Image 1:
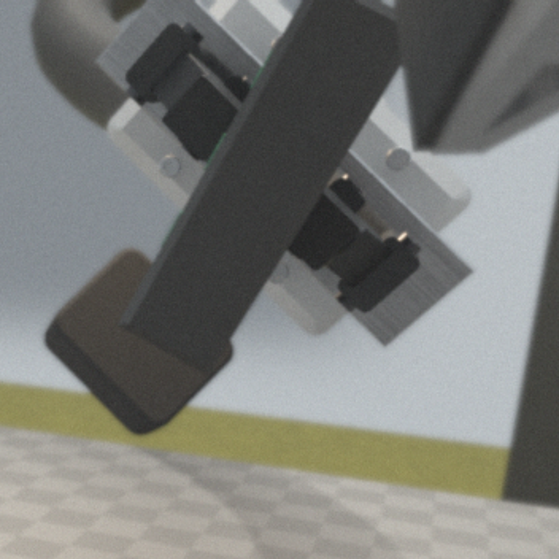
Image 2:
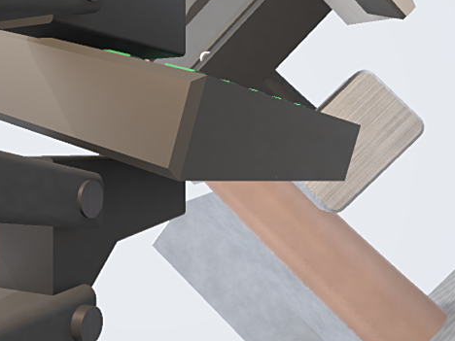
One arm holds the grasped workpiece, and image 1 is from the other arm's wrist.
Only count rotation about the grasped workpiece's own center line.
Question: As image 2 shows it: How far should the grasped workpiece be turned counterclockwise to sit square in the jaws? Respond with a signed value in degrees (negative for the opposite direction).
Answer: 15
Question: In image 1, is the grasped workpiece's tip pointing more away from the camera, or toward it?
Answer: toward
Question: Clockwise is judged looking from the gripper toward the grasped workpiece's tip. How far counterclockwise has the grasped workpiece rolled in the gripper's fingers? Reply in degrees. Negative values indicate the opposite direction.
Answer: -15
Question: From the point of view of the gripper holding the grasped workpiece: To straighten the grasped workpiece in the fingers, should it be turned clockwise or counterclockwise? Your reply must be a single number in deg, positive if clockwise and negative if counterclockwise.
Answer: -15
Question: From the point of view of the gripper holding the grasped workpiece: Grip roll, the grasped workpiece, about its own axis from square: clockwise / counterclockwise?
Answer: clockwise
